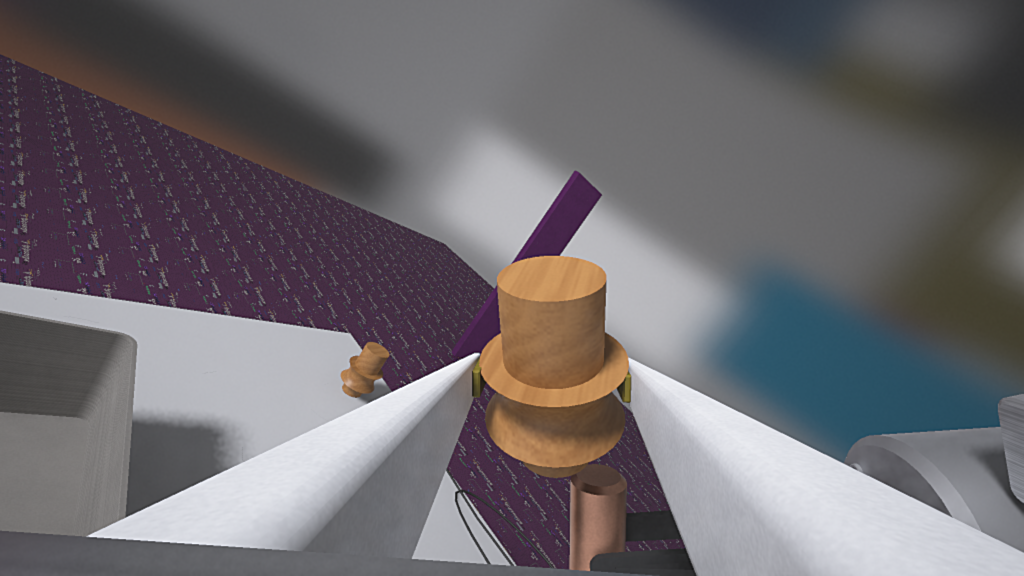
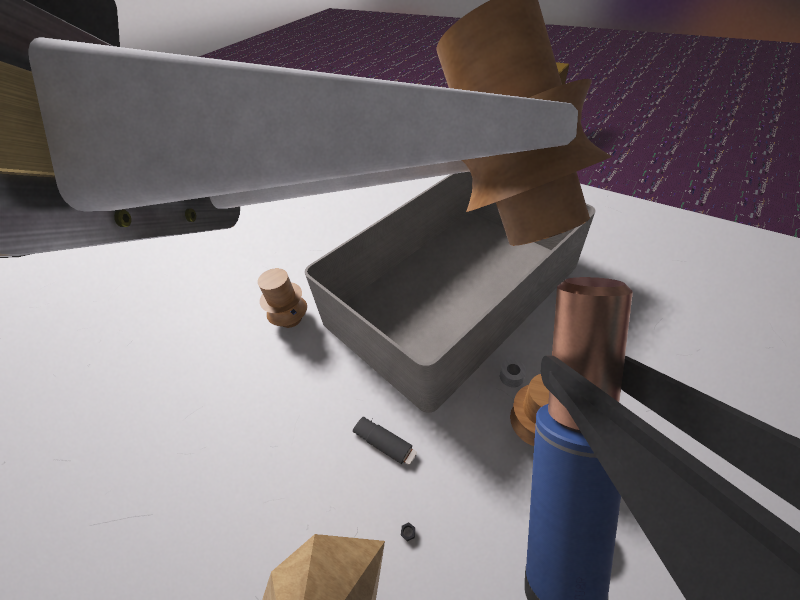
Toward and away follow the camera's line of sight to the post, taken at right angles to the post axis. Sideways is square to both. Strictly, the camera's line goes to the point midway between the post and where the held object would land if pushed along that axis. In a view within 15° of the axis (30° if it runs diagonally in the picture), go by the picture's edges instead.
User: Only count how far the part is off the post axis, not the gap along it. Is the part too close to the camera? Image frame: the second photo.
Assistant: No.
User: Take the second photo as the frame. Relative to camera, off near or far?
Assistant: Far
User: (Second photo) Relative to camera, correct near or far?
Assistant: Near
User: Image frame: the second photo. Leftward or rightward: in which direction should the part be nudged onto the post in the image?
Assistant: Rightward
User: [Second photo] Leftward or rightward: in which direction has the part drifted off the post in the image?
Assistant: Leftward
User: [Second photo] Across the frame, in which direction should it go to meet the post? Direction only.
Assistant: right
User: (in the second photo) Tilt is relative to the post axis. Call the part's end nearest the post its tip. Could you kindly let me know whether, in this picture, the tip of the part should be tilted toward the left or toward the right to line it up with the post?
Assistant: The tip should be tilted toward the left.
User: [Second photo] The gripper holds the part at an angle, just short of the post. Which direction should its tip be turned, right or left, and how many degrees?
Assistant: Left, 19 degrees
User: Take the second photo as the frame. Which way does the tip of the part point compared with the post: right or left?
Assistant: Right
